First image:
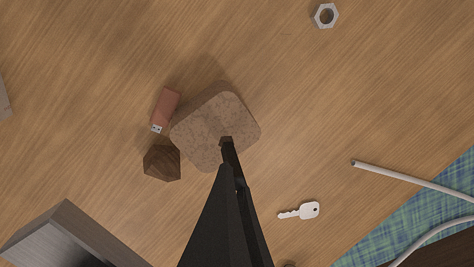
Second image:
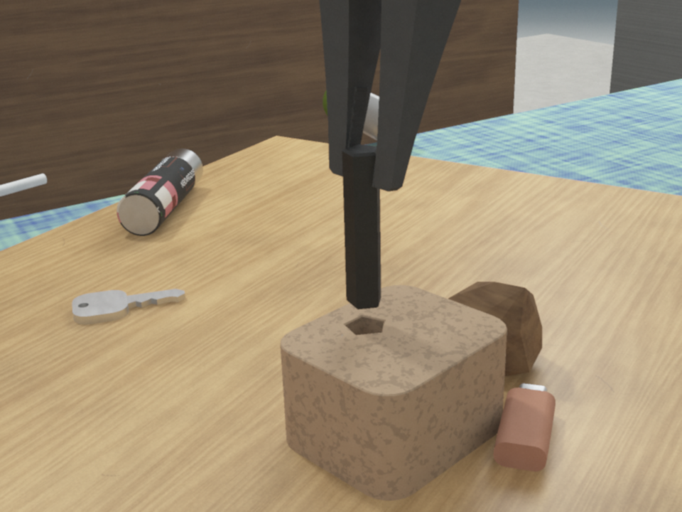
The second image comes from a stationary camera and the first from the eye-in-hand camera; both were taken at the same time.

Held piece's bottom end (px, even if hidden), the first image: (227, 146)
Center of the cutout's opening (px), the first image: (226, 142)
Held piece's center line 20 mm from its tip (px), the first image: (231, 161)
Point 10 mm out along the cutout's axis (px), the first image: (228, 149)
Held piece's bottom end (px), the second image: (364, 303)
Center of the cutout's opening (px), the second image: (365, 325)
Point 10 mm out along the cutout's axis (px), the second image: (365, 293)
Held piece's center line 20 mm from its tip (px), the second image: (363, 236)
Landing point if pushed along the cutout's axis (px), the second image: (365, 325)
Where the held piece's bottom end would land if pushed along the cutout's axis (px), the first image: (226, 142)
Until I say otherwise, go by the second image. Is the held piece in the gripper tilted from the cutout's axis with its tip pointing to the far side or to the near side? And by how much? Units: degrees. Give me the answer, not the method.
0.1 degrees to the far side
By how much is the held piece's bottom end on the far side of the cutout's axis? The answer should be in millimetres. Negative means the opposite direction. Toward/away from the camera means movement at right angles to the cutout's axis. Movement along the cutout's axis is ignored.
0.0
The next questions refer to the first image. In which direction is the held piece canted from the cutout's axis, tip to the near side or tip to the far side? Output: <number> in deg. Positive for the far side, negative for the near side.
+0.1
